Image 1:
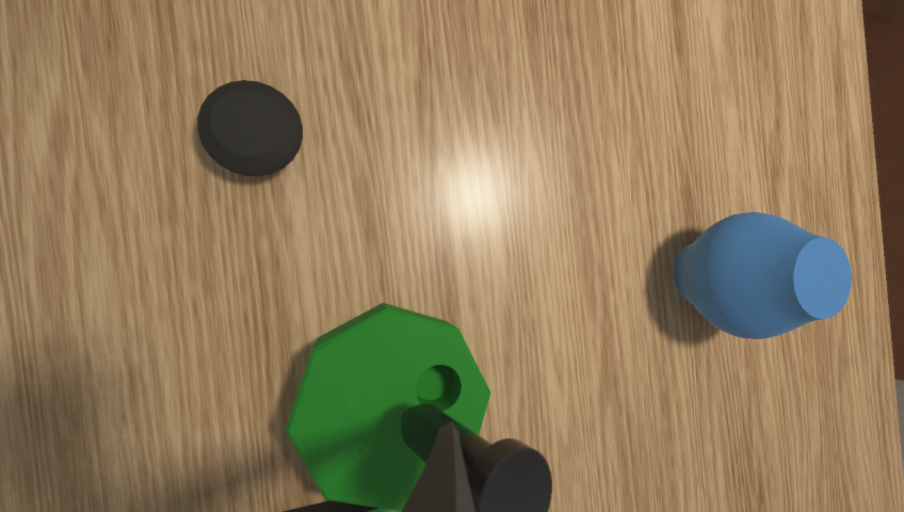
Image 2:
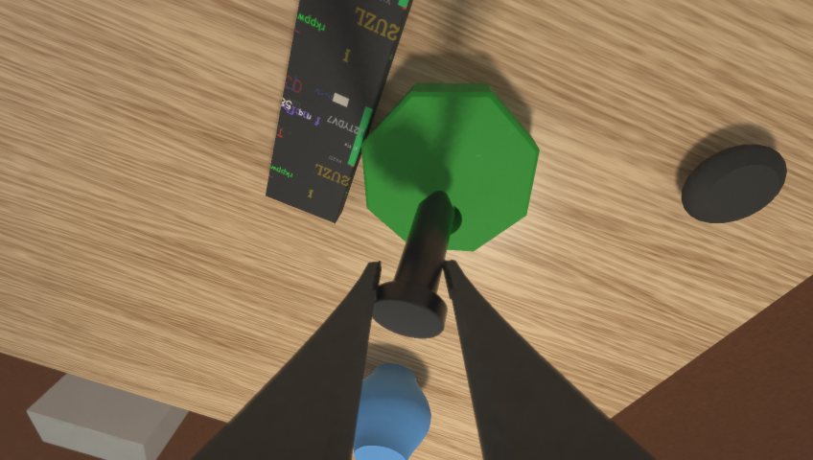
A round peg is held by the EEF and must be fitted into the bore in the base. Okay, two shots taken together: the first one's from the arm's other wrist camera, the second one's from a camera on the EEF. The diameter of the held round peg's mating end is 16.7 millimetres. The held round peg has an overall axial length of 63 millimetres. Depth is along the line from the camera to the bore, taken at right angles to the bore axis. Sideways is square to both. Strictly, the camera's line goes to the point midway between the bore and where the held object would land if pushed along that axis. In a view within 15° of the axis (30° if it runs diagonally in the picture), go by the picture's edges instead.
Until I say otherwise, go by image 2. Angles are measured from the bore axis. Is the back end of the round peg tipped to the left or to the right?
left
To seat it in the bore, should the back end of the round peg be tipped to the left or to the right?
right
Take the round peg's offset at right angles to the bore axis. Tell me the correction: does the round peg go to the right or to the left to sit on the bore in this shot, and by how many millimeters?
To the right, 1.6 millimeters
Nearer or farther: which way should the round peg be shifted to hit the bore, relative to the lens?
Farther
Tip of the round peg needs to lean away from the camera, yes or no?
Yes
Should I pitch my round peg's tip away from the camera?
Yes.
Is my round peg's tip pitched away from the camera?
No.
